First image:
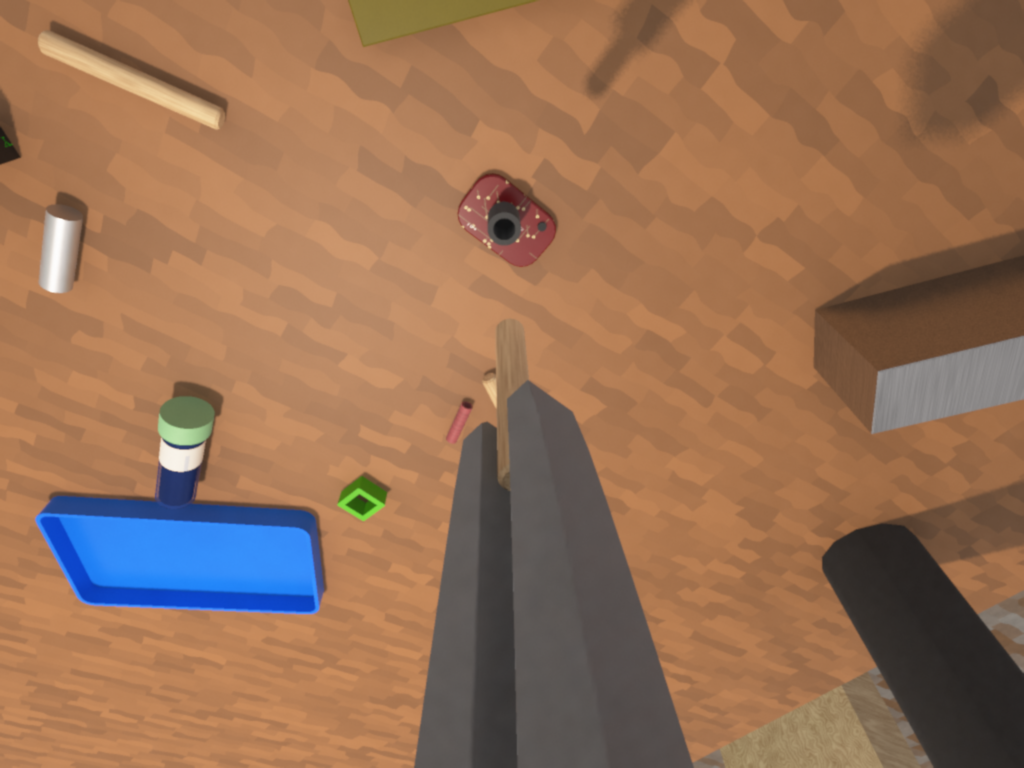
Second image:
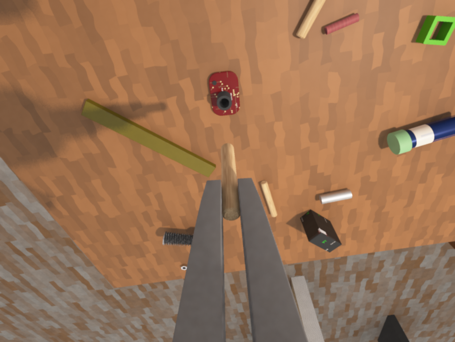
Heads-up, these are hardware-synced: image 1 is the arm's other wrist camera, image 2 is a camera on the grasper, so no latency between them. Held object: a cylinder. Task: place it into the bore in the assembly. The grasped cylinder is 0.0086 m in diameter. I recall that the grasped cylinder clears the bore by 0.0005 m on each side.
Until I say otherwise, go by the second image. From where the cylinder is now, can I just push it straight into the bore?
Yes. It's lined up and straight, so guide it straight in.

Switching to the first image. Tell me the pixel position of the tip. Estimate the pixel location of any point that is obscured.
[509, 329]

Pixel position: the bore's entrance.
[504, 229]

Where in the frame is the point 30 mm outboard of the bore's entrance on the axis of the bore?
[505, 256]

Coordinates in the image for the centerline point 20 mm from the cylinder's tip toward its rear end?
[511, 366]

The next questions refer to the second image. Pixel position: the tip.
[227, 148]

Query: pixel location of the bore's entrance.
[224, 103]

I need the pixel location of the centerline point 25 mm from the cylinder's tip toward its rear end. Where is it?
[228, 169]

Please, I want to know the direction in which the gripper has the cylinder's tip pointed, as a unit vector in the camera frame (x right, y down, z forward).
[-0.03, -0.58, 0.82]

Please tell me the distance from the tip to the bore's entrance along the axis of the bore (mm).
85.7

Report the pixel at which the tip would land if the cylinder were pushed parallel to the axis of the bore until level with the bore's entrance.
[224, 103]

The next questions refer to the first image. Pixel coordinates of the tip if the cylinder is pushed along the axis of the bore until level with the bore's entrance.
[503, 229]
